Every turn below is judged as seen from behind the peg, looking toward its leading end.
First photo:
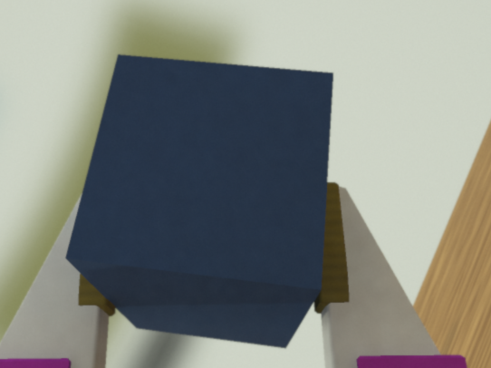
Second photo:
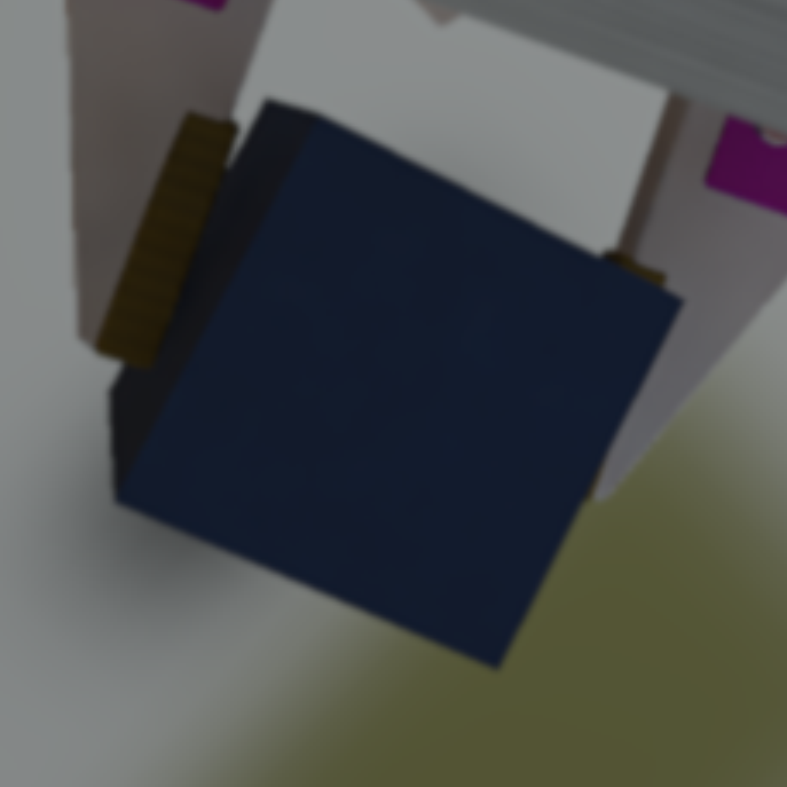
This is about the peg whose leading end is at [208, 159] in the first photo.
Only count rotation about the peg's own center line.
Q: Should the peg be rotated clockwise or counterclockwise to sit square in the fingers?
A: clockwise
